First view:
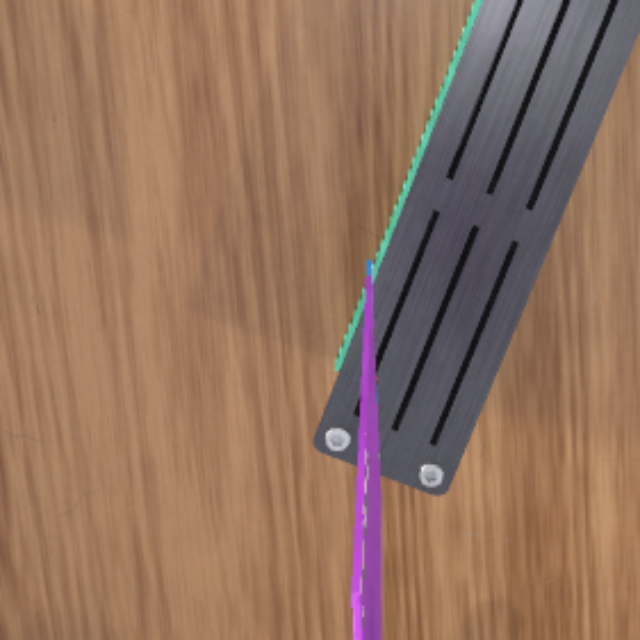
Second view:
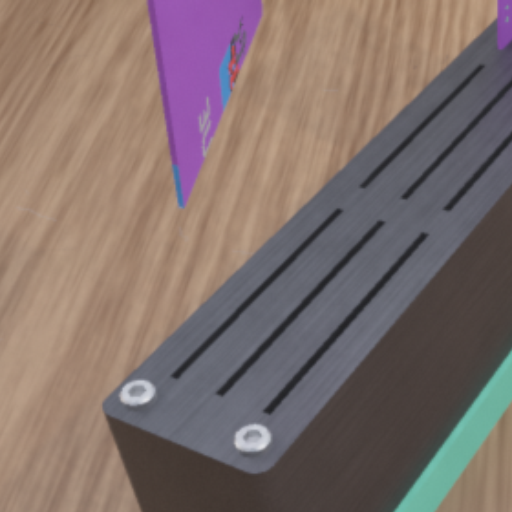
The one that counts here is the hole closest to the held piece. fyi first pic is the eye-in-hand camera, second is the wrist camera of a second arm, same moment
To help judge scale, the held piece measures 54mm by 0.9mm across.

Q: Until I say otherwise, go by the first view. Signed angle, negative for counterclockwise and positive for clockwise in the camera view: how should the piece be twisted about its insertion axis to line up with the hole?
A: 22°
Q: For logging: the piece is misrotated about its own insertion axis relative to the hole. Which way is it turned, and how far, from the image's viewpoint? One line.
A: counterclockwise 22 degrees
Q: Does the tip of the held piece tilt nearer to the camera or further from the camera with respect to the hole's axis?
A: nearer
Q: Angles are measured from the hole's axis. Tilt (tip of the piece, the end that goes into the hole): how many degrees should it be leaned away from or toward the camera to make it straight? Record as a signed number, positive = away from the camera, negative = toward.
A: 2°
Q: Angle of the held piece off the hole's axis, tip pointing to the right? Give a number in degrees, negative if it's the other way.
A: -8
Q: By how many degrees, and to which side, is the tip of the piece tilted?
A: 8° to the left
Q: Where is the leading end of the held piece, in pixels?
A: (374, 389)
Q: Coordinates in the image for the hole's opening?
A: (395, 315)
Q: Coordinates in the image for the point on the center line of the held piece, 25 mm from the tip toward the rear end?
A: (373, 466)
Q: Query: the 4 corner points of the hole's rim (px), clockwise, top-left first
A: (432, 212), (439, 214), (360, 414), (353, 412)
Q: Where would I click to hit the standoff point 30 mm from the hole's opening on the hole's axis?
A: (380, 370)
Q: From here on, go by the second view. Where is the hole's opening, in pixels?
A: (263, 287)
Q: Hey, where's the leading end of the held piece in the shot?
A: (224, 103)
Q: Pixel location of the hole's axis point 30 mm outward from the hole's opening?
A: (234, 146)
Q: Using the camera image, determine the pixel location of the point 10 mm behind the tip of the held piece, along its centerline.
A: (218, 47)
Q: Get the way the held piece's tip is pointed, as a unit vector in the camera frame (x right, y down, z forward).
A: [-0.02, 0.63, 0.78]
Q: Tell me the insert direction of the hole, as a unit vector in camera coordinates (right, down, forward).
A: [0.08, 0.69, 0.72]
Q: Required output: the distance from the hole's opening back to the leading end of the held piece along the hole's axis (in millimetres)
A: 38
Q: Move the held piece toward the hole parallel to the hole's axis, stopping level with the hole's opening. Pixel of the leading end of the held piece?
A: (262, 287)
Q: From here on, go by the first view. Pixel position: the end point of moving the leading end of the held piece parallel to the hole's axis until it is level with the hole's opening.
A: (395, 315)
